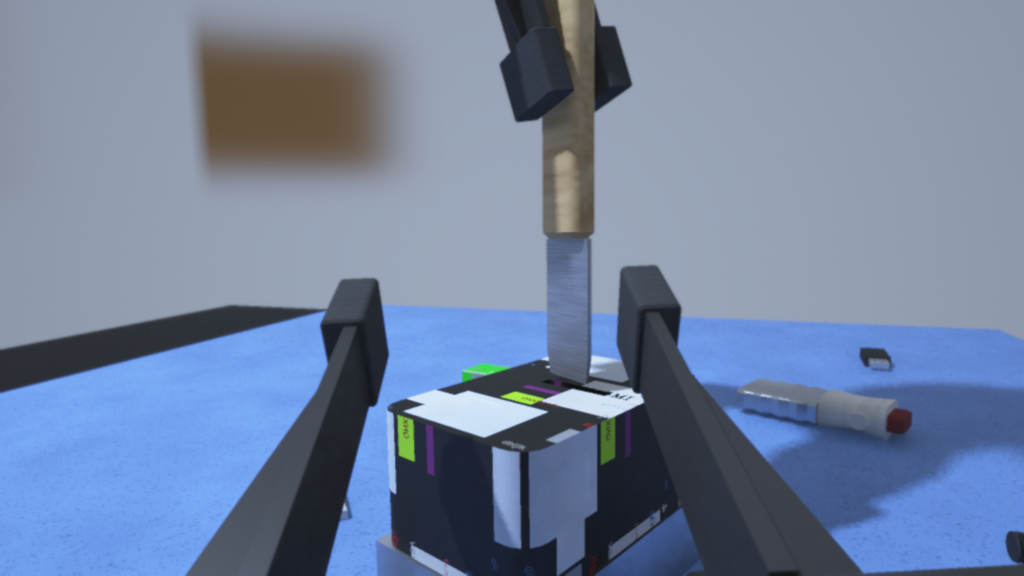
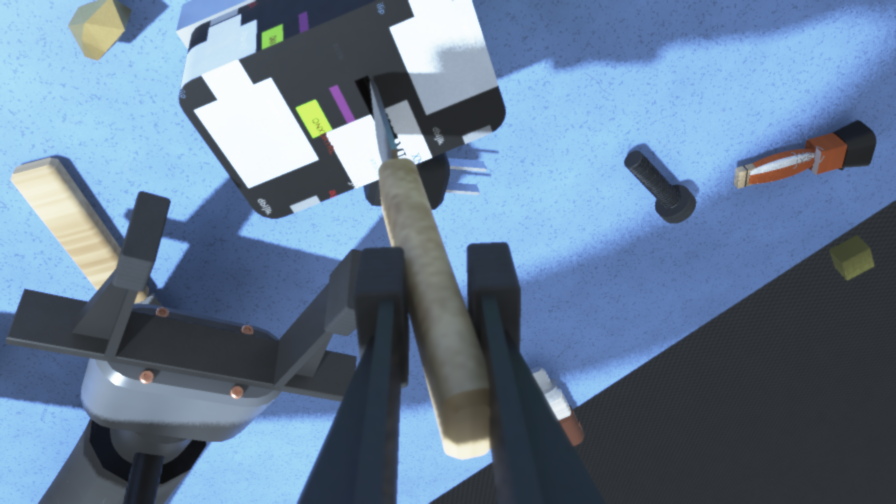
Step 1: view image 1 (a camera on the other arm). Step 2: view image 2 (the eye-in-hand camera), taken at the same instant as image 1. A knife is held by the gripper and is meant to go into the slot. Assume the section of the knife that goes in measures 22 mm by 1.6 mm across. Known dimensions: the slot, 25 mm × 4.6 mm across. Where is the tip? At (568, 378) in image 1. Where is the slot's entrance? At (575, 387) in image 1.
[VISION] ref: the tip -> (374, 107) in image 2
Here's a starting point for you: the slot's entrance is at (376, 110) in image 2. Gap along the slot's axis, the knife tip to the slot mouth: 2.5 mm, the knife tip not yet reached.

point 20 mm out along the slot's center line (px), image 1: (575, 325)
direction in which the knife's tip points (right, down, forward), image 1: [0.01, 1.00, 0.06]
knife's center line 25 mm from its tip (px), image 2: (386, 148)
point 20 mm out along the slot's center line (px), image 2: (384, 144)
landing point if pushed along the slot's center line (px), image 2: (373, 104)
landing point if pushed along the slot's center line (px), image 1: (568, 385)

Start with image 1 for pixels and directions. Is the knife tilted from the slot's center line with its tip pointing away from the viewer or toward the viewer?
toward

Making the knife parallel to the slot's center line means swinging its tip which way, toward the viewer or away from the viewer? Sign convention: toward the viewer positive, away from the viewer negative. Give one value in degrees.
-3

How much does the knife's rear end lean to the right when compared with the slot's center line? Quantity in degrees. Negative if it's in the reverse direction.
0

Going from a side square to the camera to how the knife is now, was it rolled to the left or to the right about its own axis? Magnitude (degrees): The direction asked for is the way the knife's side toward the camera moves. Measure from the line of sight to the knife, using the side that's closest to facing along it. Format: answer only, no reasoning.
35 degrees right

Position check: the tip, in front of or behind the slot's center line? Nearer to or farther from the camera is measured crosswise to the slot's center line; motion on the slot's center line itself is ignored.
behind

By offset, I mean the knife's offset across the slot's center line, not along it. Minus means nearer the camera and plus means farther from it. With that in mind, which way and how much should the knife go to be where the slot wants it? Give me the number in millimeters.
-2 mm

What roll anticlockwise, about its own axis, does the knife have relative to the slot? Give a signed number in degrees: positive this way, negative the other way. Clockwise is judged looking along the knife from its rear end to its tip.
-18

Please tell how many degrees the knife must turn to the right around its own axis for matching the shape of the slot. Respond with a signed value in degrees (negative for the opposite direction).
+18

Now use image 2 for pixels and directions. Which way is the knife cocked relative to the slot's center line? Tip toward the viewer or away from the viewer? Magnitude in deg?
2 degrees away
